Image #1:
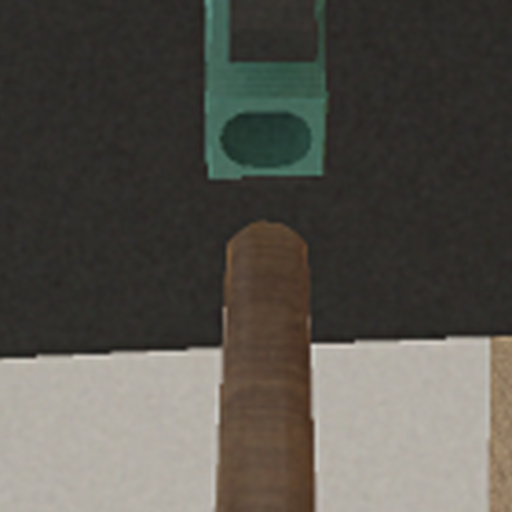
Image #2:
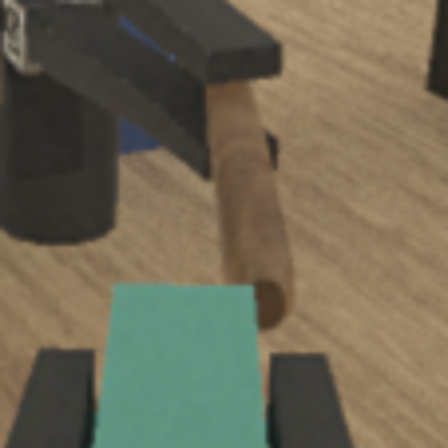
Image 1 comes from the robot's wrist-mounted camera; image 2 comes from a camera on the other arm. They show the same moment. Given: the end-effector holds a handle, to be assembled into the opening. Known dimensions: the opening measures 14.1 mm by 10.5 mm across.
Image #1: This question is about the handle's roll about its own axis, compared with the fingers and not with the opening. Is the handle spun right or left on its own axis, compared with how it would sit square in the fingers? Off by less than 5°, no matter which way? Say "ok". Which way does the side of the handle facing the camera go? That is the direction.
ok
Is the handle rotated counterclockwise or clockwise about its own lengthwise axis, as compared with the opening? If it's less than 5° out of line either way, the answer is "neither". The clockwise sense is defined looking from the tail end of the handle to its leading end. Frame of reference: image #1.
neither
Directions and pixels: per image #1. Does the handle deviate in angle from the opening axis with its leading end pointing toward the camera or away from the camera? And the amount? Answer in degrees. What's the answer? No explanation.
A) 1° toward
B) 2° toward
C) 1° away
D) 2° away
D
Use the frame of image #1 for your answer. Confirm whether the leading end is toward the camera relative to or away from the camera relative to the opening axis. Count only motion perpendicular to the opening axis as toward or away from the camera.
away
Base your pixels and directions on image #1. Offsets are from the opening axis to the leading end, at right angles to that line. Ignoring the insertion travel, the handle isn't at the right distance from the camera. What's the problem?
It's too far from the camera.
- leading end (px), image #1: (267, 235)
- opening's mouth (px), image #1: (265, 139)
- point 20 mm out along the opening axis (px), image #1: (266, 220)
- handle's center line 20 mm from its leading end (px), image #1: (266, 324)
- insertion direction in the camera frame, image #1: [-0.02, -0.74, 0.67]
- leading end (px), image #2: (263, 305)
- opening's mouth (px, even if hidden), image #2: (182, 356)
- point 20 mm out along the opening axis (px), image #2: (184, 270)
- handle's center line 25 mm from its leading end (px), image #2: (248, 213)
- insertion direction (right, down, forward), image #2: [0.00, 0.42, -0.91]
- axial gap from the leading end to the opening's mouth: 11.8 mm
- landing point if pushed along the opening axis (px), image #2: (268, 358)
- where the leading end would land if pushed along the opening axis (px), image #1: (266, 188)
